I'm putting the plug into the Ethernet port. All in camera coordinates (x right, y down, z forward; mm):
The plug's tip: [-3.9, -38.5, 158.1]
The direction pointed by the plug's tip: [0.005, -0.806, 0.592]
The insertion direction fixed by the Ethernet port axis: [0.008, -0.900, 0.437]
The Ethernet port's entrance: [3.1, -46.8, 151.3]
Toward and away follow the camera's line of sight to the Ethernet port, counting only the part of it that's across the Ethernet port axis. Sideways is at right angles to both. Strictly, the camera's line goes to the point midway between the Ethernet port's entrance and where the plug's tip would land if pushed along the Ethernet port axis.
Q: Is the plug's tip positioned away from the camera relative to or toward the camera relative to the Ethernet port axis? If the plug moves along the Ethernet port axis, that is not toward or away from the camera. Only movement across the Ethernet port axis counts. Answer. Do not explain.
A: away
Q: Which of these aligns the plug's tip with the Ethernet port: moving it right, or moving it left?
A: right
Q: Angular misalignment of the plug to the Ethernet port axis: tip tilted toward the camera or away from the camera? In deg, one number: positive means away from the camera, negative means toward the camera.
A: +10.4
